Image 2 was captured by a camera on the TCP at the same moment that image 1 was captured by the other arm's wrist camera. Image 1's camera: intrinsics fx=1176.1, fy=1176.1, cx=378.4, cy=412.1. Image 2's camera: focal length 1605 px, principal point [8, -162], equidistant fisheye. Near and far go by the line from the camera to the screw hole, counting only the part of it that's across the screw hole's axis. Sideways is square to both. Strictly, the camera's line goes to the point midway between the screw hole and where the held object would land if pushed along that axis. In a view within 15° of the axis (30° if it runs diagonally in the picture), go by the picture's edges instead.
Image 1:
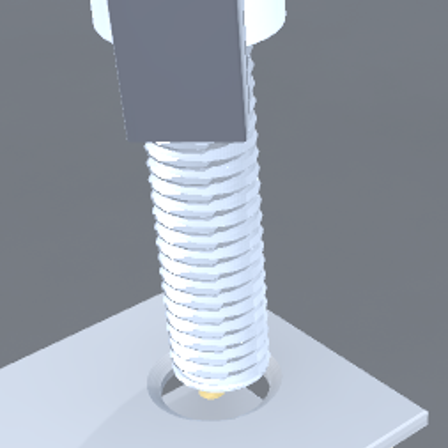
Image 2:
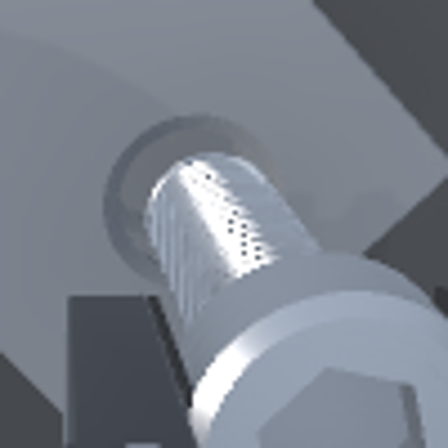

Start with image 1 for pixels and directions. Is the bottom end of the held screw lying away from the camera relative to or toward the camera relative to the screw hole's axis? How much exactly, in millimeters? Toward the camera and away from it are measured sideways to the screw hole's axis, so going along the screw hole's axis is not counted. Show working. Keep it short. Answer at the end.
Image 1: leading end at [221, 364], screw hole at [214, 378]
Image 2: leading end at [211, 214], screw hole at [194, 203]
Let g be the gap along the axis, d the offset away from image 1's camera, and s the offset to the right in image 1
s ≈ 1.2 mm
In image 1 it looks 2.2 mm out along the axis: 0.79 g + 0.61 d = 2.2
In image 2 it looks 1.1 mm across the axis (right is positive): 0.93 d - 0.37 s = 1.1
Solving: g = 1.5 mm, d = 1.7 mm
So: away, 1.7 mm

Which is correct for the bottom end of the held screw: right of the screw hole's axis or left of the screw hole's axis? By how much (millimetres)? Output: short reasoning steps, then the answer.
Leading end at [221, 364], screw hole at [214, 378]
Gap along the axis ≈ 1.4 mm
Pushed straight in, it lands at [221, 371]
Its miss has a component of 7.6 px right
Scale that way ≈ 6.27 px/mm
Offset = 7.6 / 6.27 = 1.2 mm
So: right, 1.2 mm

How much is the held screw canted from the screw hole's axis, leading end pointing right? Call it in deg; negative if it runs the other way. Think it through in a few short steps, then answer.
Leading end at [221, 364]
30 mm back along its center line: [206, 199]
If it were straight, that would be at [206, 199]
The difference has a component of 0.0 px right
At about 6.97 px/mm, that's 0.0 / 6.97 = 0.0 mm
Its rear end leans asin(0.0 / 30) = 0° that way
So: 0
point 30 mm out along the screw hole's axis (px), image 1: [199, 214]
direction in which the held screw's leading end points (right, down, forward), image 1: [-0.01, 0.77, 0.64]
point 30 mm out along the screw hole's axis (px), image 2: [236, 281]
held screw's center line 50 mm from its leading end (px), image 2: [296, 364]
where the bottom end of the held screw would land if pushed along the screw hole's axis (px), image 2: [209, 211]
